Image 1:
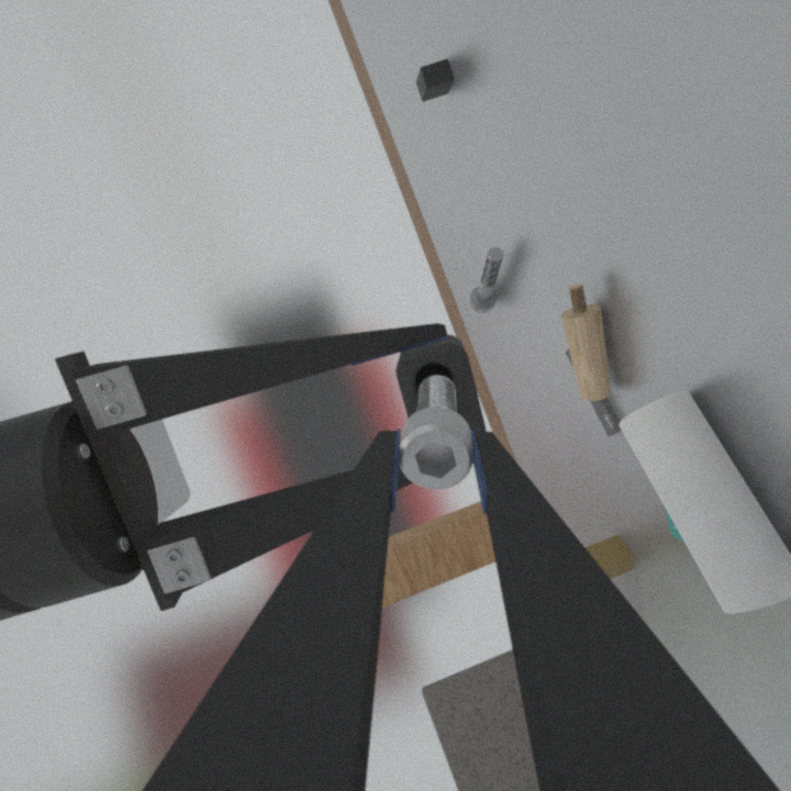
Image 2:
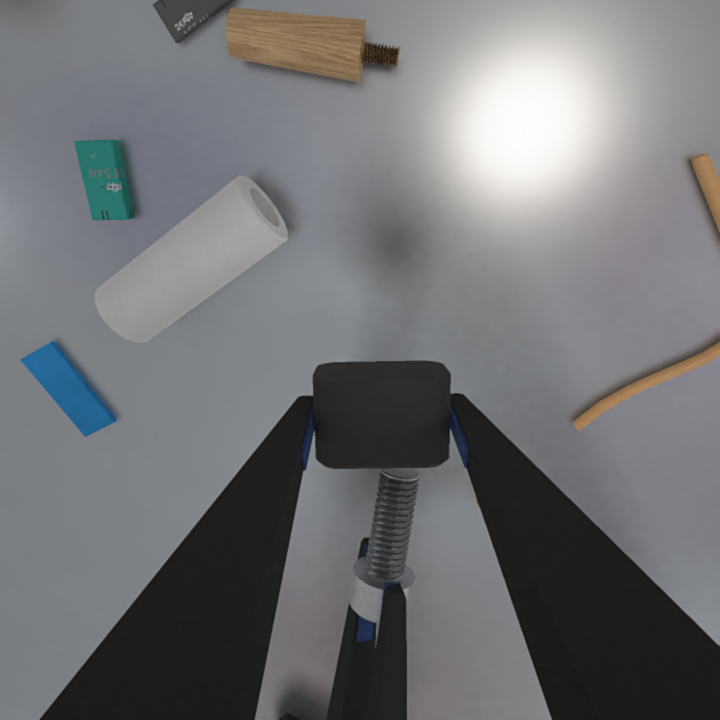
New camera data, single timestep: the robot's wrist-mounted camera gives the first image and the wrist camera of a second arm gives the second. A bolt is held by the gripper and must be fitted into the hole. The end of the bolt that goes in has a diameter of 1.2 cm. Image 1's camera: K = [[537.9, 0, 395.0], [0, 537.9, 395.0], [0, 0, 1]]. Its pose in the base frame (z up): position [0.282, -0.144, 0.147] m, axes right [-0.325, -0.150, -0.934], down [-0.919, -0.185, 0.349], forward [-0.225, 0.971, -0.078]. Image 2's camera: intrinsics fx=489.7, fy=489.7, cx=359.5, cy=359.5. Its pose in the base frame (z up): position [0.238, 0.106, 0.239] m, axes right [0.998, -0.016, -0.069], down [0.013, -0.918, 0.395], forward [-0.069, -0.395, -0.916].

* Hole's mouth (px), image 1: (434, 383)
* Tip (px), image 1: (437, 391)
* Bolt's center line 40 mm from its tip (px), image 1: (435, 455)
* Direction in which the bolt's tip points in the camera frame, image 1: [0.08, -0.40, 0.91]
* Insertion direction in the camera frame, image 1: [0.05, -0.24, 0.97]
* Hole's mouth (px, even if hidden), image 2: (406, 453)
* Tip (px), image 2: (400, 470)
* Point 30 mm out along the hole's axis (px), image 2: (406, 548)
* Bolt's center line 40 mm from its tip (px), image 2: (380, 598)
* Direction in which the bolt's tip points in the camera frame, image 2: [0.14, -0.98, -0.12]
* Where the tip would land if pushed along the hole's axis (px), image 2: (400, 453)
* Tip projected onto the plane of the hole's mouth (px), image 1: (436, 387)

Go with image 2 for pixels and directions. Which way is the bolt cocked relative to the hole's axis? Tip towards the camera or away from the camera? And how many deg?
Away, 5°

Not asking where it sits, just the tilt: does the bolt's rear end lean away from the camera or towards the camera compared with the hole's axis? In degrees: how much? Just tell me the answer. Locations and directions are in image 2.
Towards, 5°

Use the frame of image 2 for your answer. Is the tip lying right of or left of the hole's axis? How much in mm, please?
Left, 2 mm

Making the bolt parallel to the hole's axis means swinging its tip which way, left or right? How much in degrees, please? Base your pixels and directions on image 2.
Left, 9°

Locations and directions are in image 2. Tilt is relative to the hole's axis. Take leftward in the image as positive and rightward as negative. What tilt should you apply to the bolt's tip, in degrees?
9°

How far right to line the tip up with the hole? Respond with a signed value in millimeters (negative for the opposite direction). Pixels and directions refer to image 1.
-1
